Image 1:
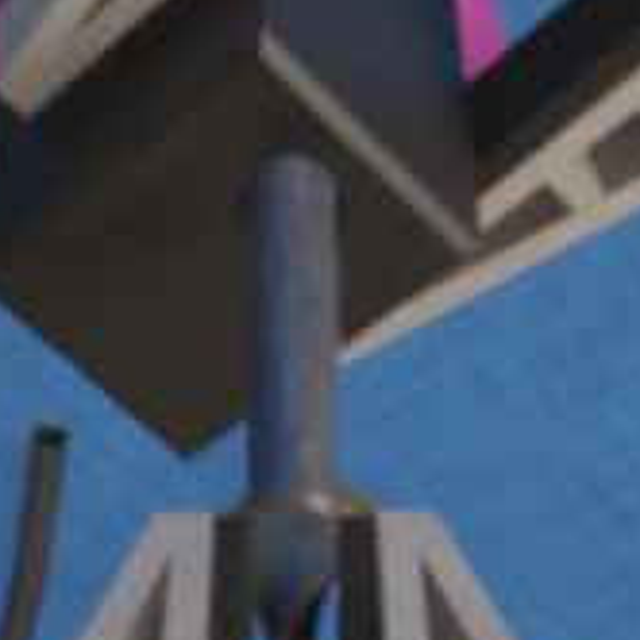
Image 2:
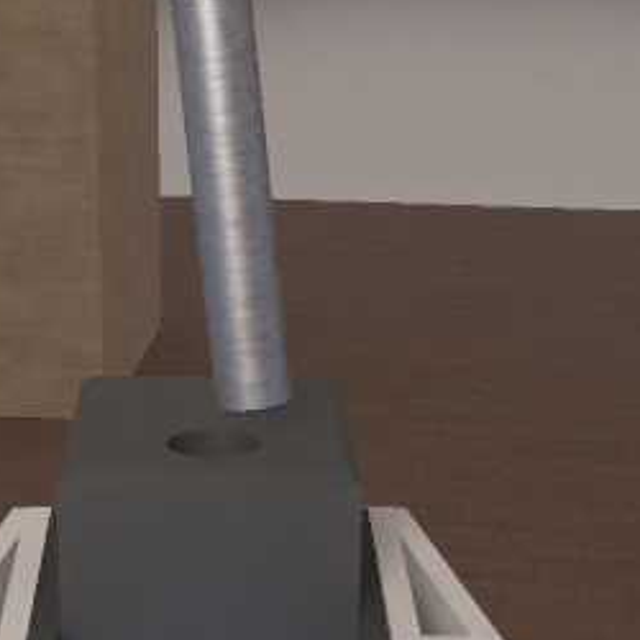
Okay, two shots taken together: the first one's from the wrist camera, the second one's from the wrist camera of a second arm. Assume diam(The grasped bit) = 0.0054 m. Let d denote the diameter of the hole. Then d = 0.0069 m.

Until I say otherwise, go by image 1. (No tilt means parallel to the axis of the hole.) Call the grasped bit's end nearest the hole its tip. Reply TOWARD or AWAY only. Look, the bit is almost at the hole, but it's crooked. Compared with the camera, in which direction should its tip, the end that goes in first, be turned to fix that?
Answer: AWAY
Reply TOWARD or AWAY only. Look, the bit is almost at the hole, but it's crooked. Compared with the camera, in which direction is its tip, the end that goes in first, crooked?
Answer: TOWARD
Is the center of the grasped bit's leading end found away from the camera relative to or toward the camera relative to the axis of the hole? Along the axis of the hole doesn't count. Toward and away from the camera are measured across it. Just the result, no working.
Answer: toward
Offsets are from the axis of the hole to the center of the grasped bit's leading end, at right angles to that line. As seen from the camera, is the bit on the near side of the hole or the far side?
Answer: near
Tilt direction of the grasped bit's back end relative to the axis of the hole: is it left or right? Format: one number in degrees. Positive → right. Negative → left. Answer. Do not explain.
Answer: 0.0
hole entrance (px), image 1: (290, 210)
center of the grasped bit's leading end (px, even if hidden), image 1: (291, 184)
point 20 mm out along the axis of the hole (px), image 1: (291, 397)
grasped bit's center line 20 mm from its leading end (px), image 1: (293, 415)
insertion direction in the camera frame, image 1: [-0.02, -0.68, 0.73]
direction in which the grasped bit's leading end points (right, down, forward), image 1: [-0.02, -0.78, 0.62]
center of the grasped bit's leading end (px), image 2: (255, 409)
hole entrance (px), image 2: (213, 443)
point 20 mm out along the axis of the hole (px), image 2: (213, 165)
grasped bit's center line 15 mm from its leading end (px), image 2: (232, 195)
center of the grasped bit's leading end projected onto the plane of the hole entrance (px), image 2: (254, 455)
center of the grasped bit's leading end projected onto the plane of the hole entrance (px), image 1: (291, 155)
